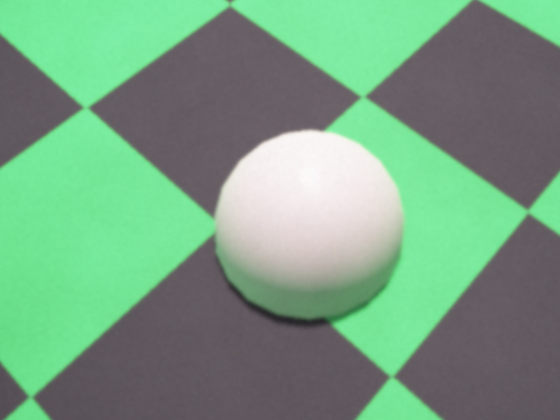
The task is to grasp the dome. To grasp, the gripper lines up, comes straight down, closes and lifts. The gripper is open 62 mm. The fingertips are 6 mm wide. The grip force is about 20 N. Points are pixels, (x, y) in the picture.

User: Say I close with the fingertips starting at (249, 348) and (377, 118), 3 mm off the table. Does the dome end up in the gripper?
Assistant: Yes.
